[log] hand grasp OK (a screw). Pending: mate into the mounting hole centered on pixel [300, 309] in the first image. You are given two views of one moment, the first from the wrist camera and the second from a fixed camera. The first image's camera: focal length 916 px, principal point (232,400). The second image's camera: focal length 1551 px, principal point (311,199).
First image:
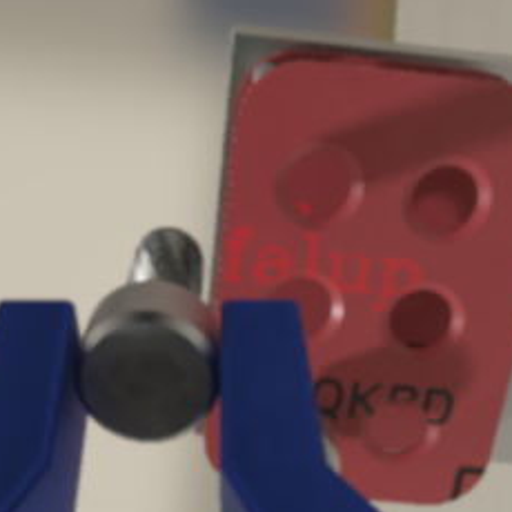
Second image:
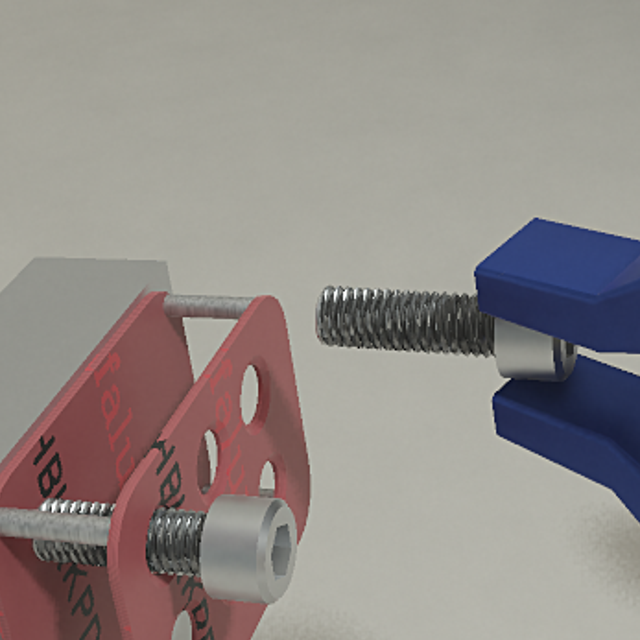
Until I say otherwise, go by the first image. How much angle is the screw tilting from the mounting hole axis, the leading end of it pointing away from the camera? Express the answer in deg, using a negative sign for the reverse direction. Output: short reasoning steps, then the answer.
If it were straight, the screw would be seen about 17° from end-on
It's seen about 19° from end-on
Its back end leans 19 - 17 = 2° away from the camera, so its leading end points towards the camera
So: -2
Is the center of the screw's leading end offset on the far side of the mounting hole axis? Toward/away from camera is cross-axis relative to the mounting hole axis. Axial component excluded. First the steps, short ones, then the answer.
The first image: leading end at (169,259), mounting hole at (300,309)
The second image: leading end at (325,315), mounting hole at (214,462)
Let g be the gap along the axis, d the offset away from the first image's camera, and s the offset to the right in the first image
s ≈ -23.9 mm
In the first image it looks -13.1 mm out along the axis: 0.34 g + 0.92 d + 0.18 s = -13.1
In the second image it looks 18.9 mm out along the axis: 0.92 g - 0.27 d + 0.27 s = 18.9
Solving: g = 22.3 mm, d = -17.8 mm
So: no
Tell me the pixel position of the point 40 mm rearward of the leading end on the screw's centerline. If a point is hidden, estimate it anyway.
(151,357)
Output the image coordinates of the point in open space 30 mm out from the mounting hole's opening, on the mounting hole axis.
(313,369)
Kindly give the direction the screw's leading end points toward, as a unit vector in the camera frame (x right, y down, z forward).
[0.00, -0.46, 0.89]
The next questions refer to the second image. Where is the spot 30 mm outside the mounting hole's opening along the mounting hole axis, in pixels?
(359,474)
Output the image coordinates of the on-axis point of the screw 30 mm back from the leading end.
(475,325)
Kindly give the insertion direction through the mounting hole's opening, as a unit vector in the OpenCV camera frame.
[-0.94, -0.01, 0.33]
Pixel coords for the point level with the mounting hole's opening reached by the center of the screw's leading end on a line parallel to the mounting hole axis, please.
(219,311)
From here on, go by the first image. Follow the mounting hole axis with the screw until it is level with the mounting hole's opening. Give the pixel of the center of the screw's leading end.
(176,225)
